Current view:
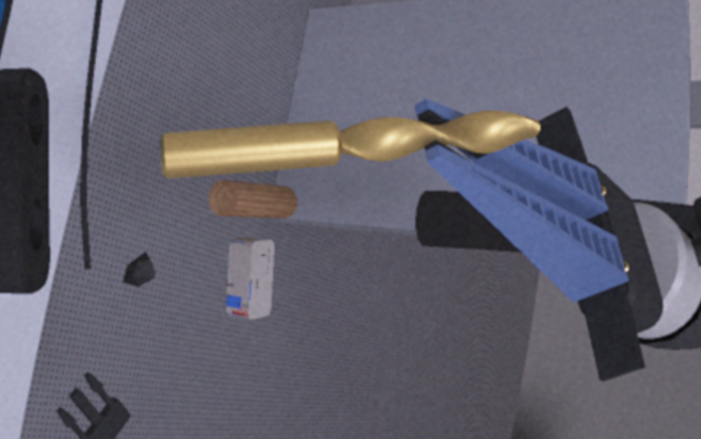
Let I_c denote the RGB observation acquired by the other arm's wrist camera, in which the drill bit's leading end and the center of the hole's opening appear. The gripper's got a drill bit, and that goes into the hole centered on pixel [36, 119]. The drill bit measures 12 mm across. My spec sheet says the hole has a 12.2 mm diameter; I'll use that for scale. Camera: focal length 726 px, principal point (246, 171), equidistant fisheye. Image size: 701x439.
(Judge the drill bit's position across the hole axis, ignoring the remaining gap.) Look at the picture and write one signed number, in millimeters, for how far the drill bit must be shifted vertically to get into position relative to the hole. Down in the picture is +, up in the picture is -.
-9.6 mm
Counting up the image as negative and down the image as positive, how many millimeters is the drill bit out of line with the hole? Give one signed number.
+9.6 mm
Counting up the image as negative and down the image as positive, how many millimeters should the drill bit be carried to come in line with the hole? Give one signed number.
-9.6 mm
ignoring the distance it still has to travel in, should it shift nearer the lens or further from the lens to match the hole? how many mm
nearer the lens, 23.0 mm
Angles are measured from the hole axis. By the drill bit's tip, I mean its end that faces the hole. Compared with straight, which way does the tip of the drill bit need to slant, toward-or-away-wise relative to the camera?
Away from the camera
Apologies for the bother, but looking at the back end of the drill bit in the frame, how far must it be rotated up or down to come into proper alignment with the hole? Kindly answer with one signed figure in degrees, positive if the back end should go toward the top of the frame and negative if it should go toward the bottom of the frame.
-3.7°
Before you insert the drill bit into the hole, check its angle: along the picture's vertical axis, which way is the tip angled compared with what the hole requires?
Down
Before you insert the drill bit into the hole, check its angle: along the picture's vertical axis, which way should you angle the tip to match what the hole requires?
Up
